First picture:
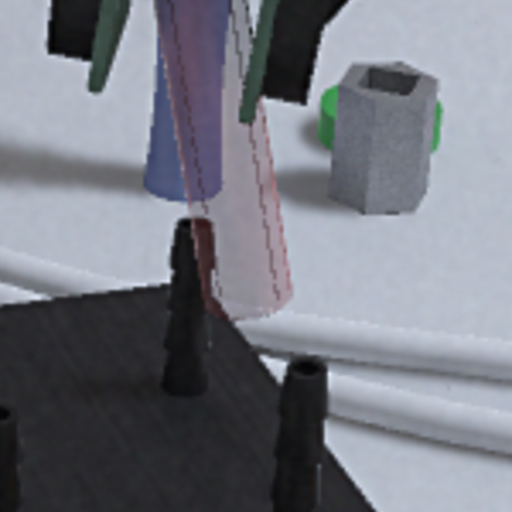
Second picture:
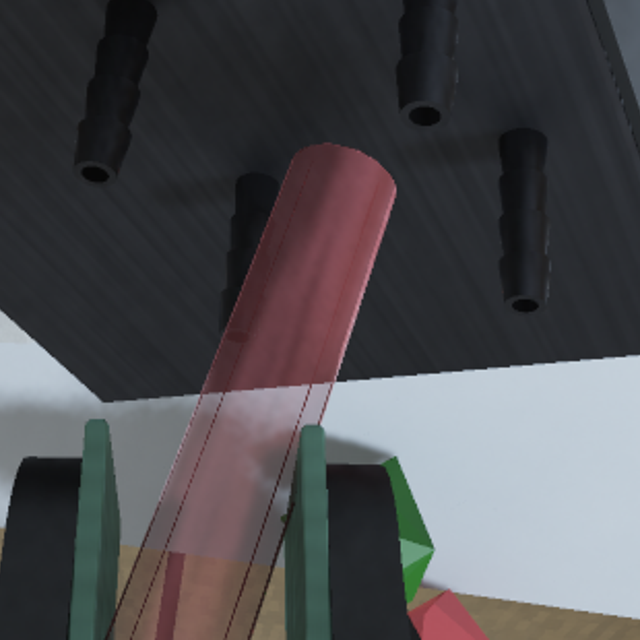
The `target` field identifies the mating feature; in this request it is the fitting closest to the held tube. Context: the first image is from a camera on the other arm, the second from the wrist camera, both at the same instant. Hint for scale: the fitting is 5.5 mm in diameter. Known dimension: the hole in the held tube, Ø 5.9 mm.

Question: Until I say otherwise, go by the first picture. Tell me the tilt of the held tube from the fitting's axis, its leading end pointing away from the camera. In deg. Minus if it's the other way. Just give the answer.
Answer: -0.6
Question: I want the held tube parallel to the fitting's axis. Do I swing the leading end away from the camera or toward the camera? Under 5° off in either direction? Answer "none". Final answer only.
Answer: none
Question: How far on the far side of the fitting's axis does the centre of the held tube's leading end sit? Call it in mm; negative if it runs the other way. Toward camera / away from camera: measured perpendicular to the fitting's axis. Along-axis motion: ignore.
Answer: 0
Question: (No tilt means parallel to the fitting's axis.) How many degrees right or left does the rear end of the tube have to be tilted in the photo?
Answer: 12.0° right.
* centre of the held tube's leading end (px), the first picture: (249, 300)
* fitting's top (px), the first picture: (306, 368)
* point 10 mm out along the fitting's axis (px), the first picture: (314, 284)
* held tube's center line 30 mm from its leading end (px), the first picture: (205, 31)
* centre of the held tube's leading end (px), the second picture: (343, 176)
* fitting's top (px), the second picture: (424, 116)
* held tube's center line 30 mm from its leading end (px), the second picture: (225, 507)
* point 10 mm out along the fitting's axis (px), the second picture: (420, 212)
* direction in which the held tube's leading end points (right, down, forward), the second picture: [0.33, -0.76, 0.56]
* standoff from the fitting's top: 7 mm
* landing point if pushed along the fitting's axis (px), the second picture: (350, 107)
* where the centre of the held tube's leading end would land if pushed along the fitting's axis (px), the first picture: (244, 362)
